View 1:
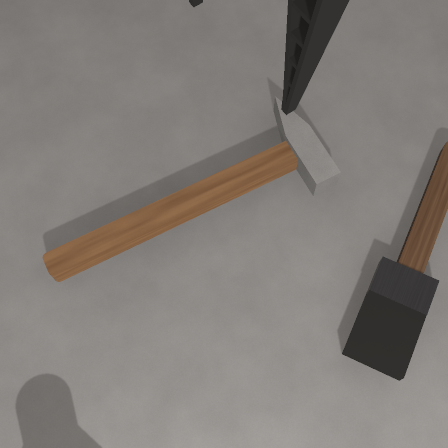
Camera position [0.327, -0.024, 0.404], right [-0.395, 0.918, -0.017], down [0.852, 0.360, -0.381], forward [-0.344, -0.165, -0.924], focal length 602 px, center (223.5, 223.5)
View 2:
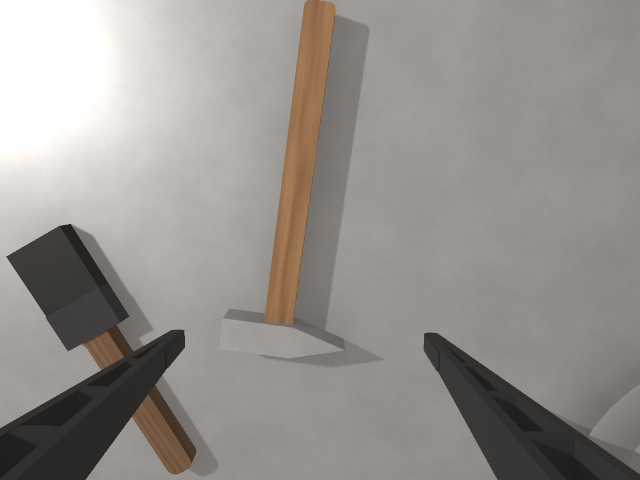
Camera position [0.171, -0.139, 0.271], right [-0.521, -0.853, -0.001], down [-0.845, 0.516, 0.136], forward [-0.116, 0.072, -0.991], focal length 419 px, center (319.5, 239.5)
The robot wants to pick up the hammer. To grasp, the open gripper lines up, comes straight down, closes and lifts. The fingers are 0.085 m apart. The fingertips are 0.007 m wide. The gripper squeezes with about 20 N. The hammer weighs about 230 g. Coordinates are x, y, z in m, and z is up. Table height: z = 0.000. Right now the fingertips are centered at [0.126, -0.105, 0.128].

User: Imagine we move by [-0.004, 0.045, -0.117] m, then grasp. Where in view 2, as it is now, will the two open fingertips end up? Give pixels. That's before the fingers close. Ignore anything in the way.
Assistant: [188, 312] and [321, 313]

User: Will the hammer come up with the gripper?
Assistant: Yes.

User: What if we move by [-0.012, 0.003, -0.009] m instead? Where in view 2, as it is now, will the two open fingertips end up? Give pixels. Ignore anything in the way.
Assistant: [204, 360] and [427, 363]

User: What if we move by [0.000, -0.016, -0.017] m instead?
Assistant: [232, 302] and [447, 304]

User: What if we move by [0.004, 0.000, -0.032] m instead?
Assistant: [203, 303] and [401, 305]

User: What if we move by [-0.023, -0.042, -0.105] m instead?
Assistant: [319, 270] and [460, 272]

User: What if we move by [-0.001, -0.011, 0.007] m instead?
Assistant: [207, 331] and [458, 334]

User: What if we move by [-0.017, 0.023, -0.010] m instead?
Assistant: [169, 395] and [388, 398]

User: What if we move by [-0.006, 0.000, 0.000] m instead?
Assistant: [193, 351] and [431, 354]
